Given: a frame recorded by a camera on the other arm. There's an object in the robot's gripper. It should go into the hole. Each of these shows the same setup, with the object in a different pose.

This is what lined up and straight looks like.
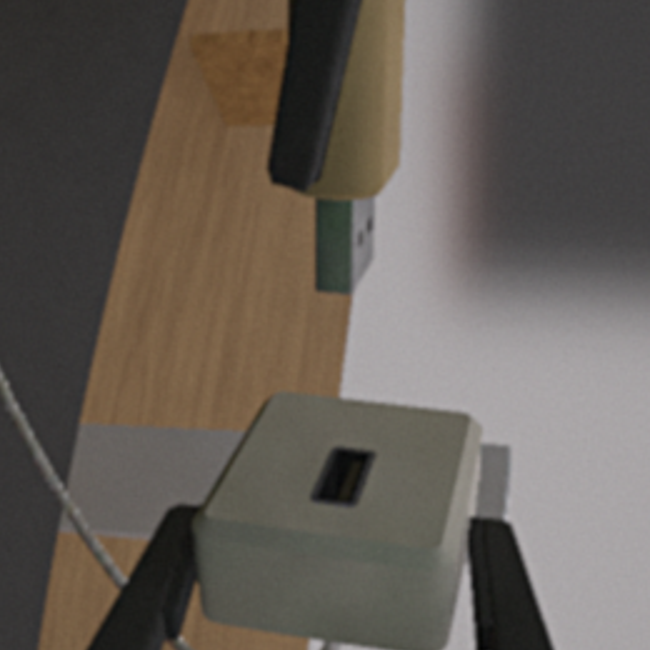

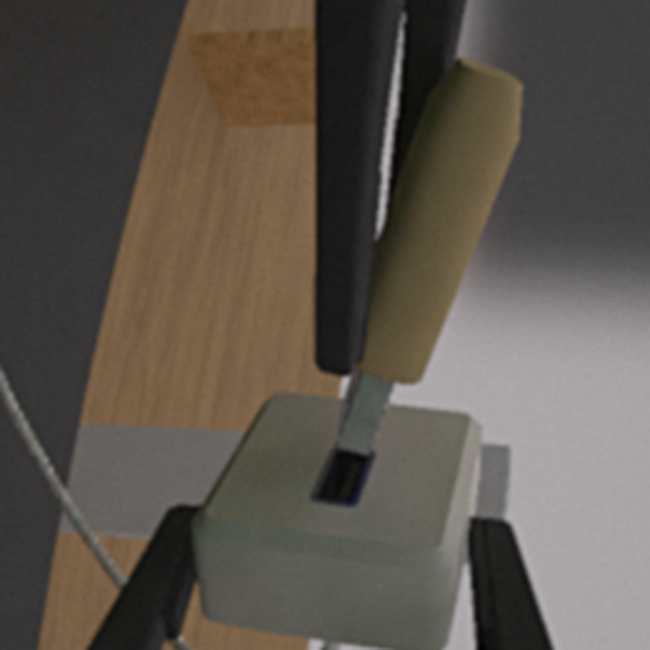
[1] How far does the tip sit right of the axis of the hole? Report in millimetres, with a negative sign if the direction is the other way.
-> 1.2
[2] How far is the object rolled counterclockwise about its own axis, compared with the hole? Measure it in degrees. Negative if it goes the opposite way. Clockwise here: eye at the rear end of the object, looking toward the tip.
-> 9.2
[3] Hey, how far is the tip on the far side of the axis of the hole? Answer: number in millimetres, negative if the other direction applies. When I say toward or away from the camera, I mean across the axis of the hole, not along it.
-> 4.4
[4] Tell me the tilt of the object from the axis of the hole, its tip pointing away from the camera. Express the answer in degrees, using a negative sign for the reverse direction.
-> -2.1
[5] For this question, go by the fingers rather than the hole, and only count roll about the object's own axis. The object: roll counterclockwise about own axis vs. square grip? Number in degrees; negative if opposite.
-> 13.6
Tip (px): (353, 430)
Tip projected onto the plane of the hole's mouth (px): (353, 457)

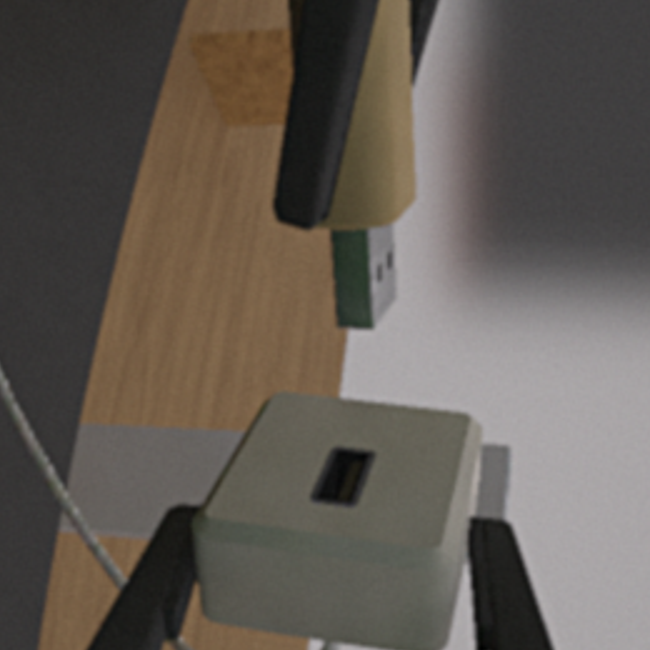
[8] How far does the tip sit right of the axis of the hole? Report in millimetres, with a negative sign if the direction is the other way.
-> 2.7
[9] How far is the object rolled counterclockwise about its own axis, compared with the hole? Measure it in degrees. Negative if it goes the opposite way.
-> -1.7
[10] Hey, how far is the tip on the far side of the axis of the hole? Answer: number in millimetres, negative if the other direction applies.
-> -3.6
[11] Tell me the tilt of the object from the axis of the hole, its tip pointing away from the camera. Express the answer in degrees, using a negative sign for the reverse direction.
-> -6.4
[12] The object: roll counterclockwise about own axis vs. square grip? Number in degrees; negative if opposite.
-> 3.8
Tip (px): (368, 313)
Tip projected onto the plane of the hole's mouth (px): (364, 491)

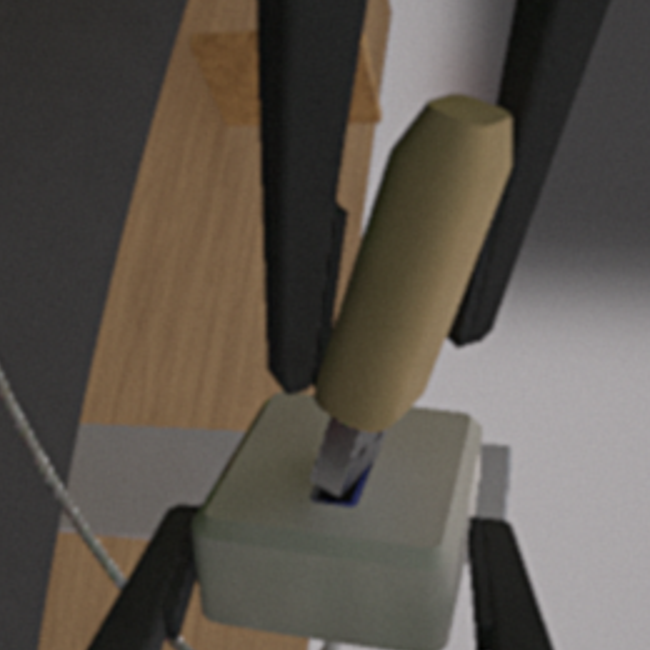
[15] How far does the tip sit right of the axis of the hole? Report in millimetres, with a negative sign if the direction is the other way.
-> 0.1
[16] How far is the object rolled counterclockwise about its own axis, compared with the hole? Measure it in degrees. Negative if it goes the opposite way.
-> -14.2
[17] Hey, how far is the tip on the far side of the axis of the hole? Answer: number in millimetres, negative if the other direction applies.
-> 0.1
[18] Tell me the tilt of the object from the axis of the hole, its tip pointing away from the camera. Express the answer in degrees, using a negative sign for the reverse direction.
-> 3.9
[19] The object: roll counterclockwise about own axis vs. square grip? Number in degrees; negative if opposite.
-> 30.3
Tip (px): (344, 468)
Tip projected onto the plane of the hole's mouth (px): (344, 475)

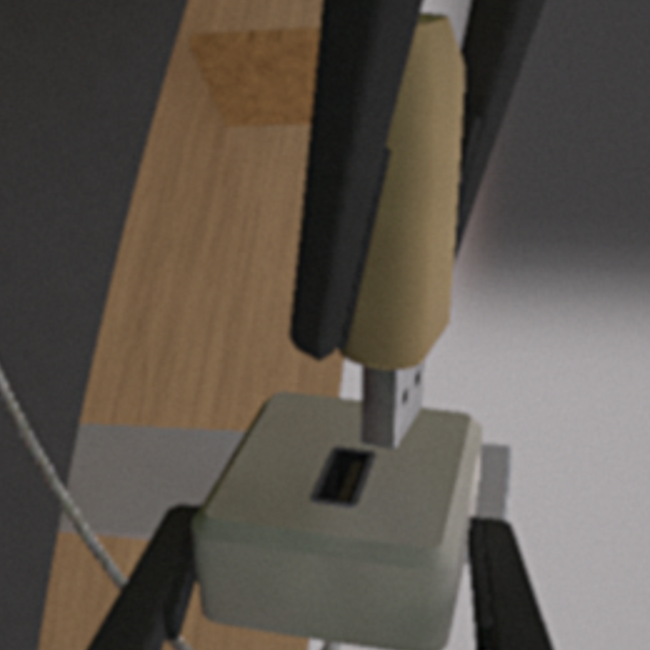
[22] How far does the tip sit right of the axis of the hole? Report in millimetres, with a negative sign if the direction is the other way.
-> 6.1
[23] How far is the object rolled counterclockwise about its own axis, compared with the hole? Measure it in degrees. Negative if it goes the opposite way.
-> -7.9
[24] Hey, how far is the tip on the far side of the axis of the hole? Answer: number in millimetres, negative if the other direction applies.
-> -1.2
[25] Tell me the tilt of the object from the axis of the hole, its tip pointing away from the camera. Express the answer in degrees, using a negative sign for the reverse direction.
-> 0.0
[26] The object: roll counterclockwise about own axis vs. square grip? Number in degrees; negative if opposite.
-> 13.4
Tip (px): (392, 424)
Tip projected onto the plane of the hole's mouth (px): (390, 481)

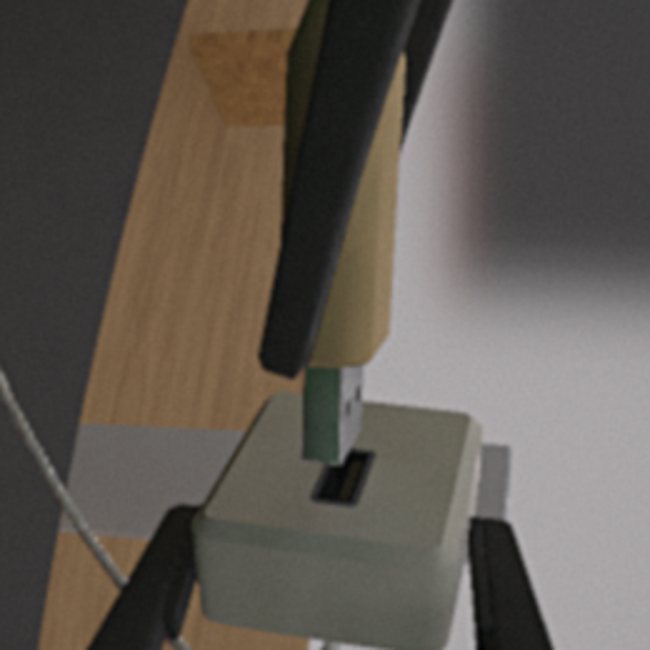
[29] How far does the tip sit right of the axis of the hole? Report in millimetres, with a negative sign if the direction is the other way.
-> -1.4
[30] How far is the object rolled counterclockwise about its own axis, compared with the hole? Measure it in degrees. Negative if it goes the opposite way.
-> 0.0
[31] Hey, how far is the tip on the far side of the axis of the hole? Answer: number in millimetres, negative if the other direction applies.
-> -10.6
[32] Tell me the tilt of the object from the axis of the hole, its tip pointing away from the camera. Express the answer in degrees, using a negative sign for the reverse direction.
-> -10.2
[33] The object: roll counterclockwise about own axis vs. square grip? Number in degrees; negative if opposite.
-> 0.0
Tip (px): (332, 445)
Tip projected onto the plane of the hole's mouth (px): (332, 522)

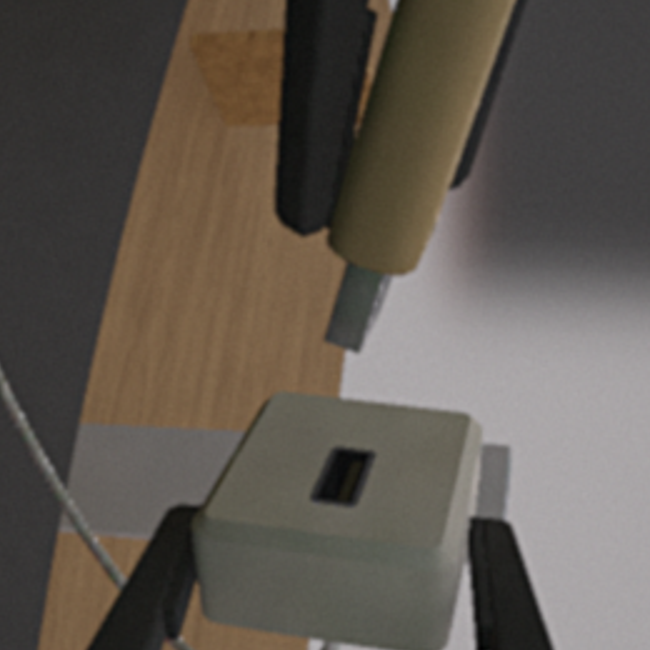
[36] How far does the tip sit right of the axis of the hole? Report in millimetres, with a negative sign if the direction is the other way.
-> 1.0
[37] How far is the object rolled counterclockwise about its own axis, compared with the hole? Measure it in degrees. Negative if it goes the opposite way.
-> -1.1
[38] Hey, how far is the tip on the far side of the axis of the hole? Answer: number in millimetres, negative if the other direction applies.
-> -1.4
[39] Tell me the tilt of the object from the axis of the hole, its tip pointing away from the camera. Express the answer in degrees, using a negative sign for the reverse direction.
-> 7.2
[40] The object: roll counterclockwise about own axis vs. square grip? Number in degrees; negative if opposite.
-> 28.9
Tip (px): (353, 324)
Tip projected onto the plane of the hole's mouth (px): (351, 481)
